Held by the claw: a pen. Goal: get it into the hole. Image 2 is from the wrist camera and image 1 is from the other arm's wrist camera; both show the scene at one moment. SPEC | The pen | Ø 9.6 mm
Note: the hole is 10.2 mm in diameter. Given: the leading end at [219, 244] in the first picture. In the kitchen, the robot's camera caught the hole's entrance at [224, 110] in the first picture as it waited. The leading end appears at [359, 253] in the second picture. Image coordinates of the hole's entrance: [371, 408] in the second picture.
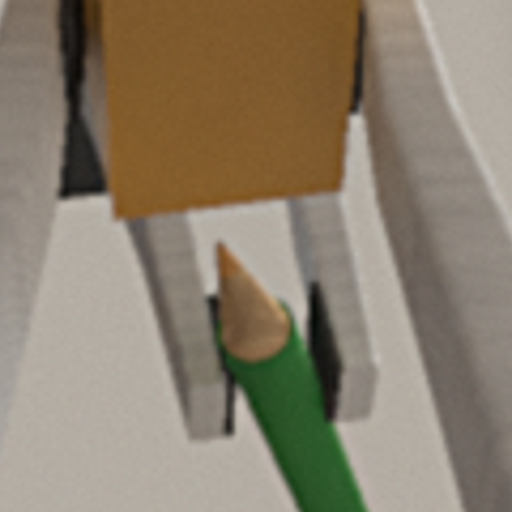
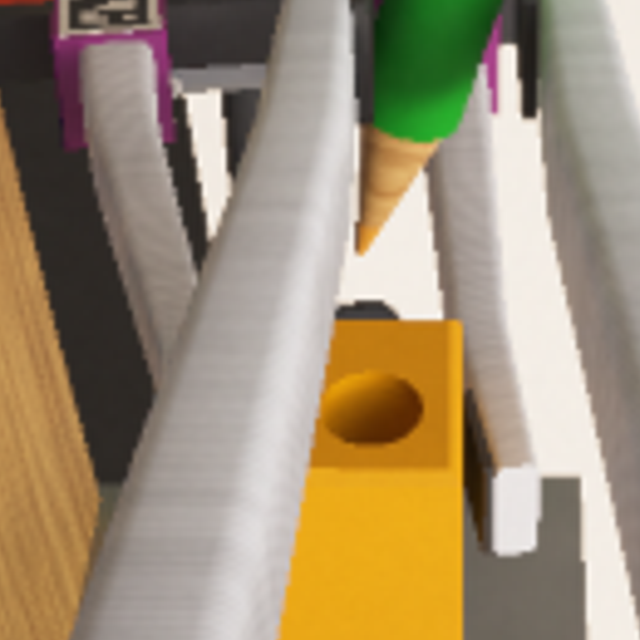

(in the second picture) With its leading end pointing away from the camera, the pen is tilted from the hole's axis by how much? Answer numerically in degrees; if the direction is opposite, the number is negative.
5
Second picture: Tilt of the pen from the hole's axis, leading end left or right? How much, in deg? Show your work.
Leading end at [359, 253]
20 mm back along its center line: [411, 94]
If it were straight, that would be at [352, 77]
The difference has a component of 58.1 px right
At about 11.65 px/mm, that's 58.1 / 11.65 = 5.0 mm
Its tail end leans asin(5.0 / 20) = 14° that way, so its leading end points left
=> Left, 14°
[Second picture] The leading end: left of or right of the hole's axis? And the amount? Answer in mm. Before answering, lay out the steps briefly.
Leading end at [359, 253], hole at [371, 408]
Gap along the axis ≈ 19.4 mm
Pushed straight in, it lands at [366, 399]
Its miss has a component of 5.1 px left
Scale that way ≈ 10.12 px/mm
Offset = 5.1 / 10.12 = 0.5 mm
=> Left, 0.5 mm
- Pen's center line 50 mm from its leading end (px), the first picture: [304, 442]
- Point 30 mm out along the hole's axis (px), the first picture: [221, 295]
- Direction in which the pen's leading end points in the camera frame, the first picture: [-0.25, -0.63, -0.73]
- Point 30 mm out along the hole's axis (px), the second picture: [362, 172]
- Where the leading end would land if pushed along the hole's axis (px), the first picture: [220, 119]
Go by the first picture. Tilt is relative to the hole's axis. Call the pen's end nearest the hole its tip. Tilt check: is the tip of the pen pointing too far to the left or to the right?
left
